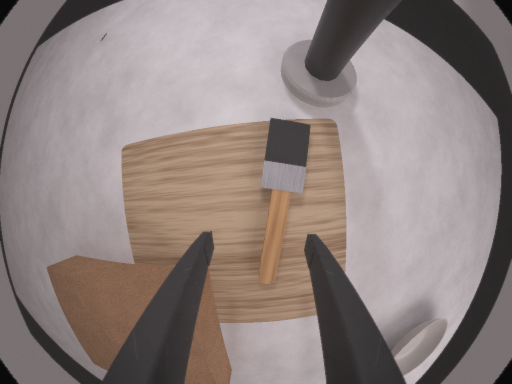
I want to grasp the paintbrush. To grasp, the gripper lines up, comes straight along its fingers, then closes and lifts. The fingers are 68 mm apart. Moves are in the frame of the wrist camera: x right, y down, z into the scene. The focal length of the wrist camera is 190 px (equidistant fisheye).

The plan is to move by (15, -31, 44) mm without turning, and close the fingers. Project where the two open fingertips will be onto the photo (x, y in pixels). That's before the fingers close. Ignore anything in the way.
(238, 196) and (309, 198)

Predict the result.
The fingers miss it, and close on air.

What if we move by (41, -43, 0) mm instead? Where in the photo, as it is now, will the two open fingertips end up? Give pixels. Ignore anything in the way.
(269, 181) and (356, 184)

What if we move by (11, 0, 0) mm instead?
(228, 240) and (320, 241)

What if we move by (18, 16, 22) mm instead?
(239, 252) and (317, 252)

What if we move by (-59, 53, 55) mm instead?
(175, 269) and (234, 276)

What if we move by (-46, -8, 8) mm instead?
(162, 225) and (243, 230)

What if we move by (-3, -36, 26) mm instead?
(215, 190) and (295, 192)

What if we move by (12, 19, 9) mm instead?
(232, 260) and (316, 260)
